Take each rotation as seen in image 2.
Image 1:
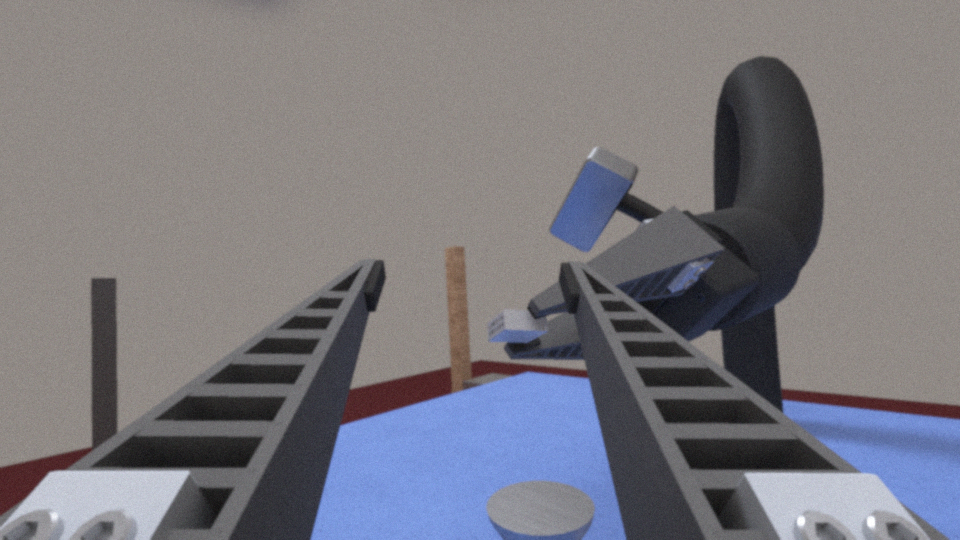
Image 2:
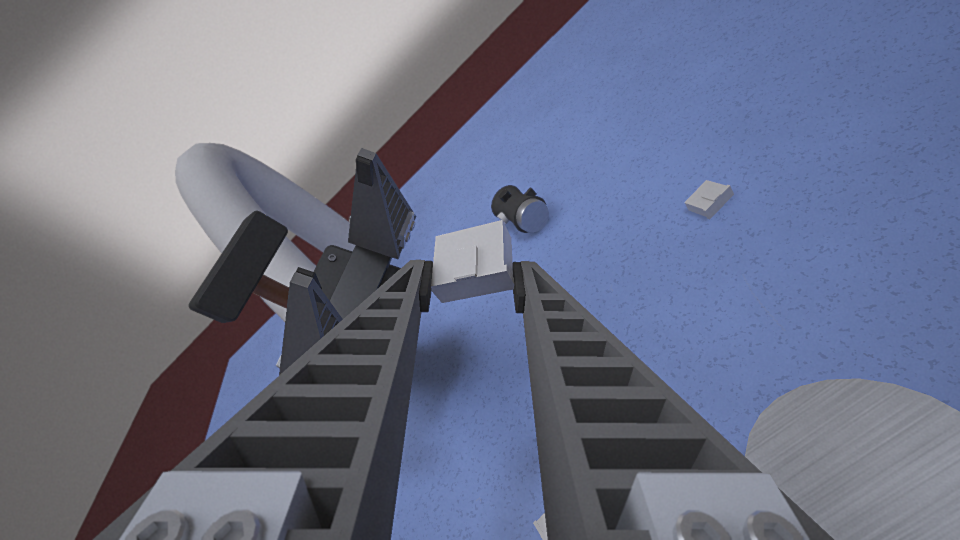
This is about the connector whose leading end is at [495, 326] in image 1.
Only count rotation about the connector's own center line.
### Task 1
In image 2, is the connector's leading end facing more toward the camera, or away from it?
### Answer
Away

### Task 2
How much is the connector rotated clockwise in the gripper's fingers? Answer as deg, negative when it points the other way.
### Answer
-21.9

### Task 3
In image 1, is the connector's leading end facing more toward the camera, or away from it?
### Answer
Toward

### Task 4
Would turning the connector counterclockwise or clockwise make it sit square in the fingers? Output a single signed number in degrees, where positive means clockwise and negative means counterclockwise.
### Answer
21.9
